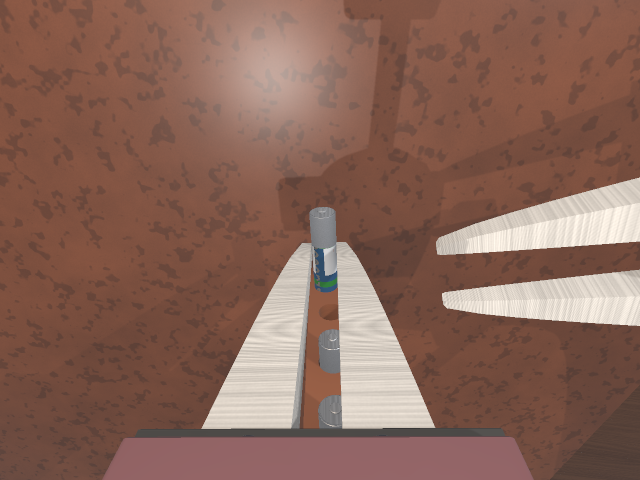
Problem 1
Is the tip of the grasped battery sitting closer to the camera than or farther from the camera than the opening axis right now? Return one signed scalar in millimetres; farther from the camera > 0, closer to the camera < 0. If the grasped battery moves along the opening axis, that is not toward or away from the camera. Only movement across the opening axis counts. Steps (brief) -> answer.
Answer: Tip at (326, 285), opening at (331, 311)
Gap along the axis ≈ 16.5 mm
Pushed straight in, it lands at (327, 306)
Its miss has a component of 5.3 px farther from the camera
Scale that way ≈ 1.04 px/mm
Offset = 5.3 / 1.04 = 5.1 mm
So: +5.1
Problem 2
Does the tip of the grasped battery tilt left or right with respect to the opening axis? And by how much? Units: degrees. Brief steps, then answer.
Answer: Tip at (326, 285)
50 mm back along its center line: (322, 211)
If it were straight, that would be at (322, 211)
The difference has a component of 0.7 px left
At about 1.84 px/mm, that's 0.7 / 1.84 = 0.4 mm
Its back end leans asin(0.4 / 50) = 0° that way
So: 0 degrees
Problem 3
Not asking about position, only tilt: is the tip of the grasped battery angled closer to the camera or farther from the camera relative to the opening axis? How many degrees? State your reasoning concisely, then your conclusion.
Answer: If it were straight, the grasped battery would be seen about 54° from end-on
It's seen about 53° from end-on
Its back end leans 54 - 53 = 1° closer to the camera, so its tip points farther from the camera
So: farther, 1 degree
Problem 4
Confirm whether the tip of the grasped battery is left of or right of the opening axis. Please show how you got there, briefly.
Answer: Tip at (326, 285), opening at (331, 311)
Gap along the axis ≈ 16.5 mm
Pushed straight in, it lands at (327, 306)
Its miss has a component of 3.8 px left
Scale that way ≈ 1.59 px/mm
Offset = 3.8 / 1.59 = 2.4 mm
So: left
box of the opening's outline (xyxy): [318, 303, 343, 320]
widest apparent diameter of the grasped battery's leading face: 23 px
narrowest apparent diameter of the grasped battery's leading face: 14 px
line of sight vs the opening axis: 49 degrees
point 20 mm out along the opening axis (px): (330, 285)
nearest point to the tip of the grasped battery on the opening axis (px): (330, 290)
